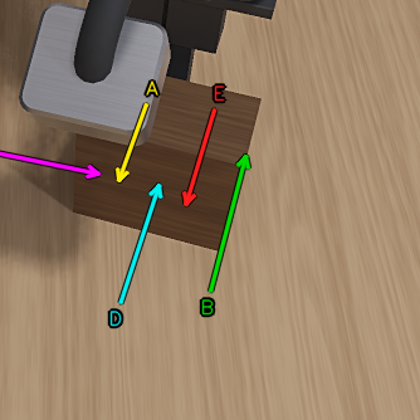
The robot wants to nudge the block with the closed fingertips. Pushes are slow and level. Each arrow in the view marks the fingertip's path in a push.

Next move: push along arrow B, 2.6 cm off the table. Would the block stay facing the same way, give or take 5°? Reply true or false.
false
